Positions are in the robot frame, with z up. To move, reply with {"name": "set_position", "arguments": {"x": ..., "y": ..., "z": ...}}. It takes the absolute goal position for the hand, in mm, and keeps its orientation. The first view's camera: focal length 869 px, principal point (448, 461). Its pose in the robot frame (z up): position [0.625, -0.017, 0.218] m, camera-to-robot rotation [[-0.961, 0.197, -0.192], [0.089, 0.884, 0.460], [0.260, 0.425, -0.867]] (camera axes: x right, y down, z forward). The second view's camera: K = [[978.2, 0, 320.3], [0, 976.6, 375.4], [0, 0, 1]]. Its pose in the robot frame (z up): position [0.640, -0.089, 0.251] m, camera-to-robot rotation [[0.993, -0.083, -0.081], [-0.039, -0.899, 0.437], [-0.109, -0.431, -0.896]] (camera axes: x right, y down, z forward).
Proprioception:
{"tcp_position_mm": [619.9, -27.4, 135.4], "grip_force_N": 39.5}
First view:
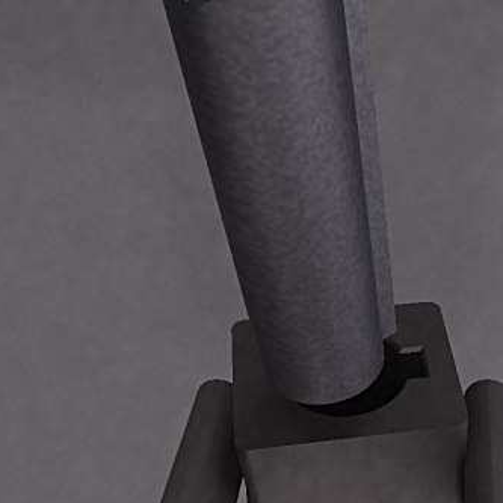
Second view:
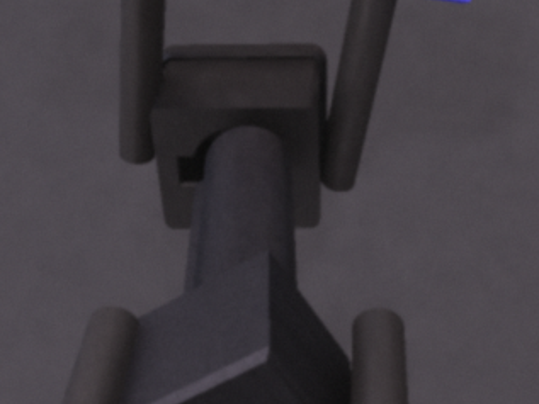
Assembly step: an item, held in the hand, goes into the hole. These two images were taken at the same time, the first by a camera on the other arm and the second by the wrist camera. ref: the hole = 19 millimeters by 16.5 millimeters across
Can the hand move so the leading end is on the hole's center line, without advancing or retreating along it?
{"name": "set_position", "arguments": {"x": 616.8, "y": -29.1, "z": 131.4}}
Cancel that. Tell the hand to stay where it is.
{"name": "set_position", "arguments": {"x": 619.9, "y": -27.4, "z": 135.4}}
